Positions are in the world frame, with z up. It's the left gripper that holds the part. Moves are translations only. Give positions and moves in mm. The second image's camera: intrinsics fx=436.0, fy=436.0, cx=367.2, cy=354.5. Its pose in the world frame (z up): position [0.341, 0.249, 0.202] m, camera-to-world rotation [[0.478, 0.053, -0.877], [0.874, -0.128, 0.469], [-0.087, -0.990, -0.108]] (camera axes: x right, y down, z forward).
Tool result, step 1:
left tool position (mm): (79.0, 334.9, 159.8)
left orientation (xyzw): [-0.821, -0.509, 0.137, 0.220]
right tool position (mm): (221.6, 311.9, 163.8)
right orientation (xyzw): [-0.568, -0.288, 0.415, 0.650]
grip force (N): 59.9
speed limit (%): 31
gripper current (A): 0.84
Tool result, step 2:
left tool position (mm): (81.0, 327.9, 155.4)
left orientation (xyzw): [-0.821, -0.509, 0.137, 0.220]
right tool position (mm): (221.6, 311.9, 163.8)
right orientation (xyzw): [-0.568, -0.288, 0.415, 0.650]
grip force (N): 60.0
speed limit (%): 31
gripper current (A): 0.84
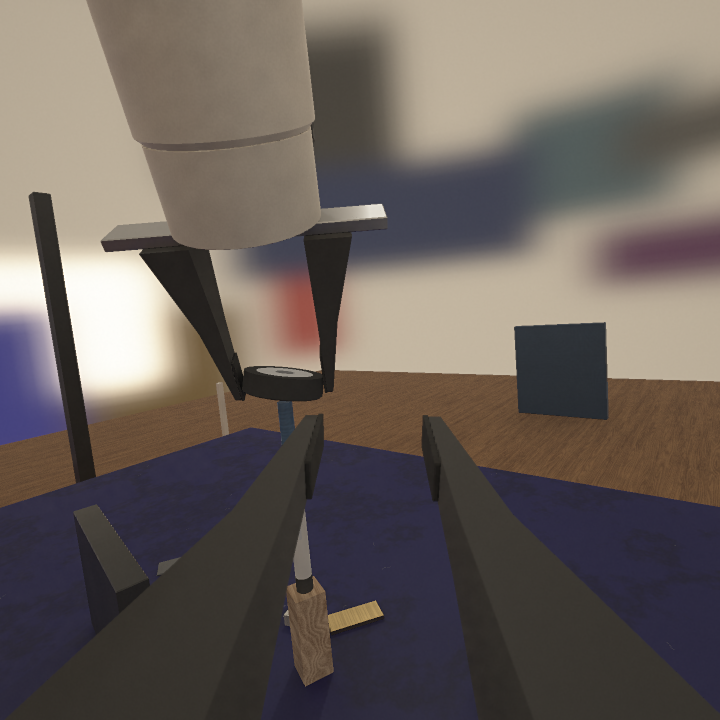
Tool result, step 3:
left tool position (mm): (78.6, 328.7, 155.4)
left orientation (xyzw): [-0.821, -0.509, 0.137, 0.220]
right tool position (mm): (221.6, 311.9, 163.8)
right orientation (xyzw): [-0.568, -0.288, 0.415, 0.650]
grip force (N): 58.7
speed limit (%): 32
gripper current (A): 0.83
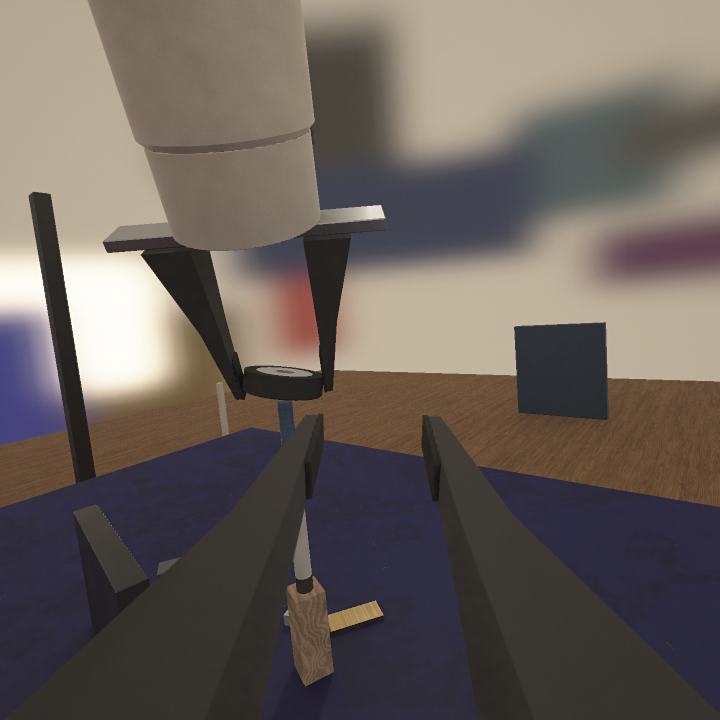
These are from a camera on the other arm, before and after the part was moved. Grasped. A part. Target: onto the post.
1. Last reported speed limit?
32%
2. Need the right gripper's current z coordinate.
163.8 mm
